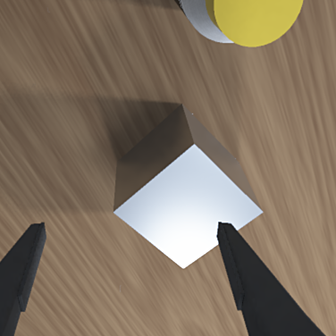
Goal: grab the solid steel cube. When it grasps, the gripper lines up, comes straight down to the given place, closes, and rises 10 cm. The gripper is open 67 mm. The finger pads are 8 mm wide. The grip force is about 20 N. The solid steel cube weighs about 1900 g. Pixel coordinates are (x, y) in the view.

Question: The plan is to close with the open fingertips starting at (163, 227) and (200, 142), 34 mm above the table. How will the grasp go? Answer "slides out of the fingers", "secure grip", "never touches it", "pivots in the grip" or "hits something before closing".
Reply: hits something before closing
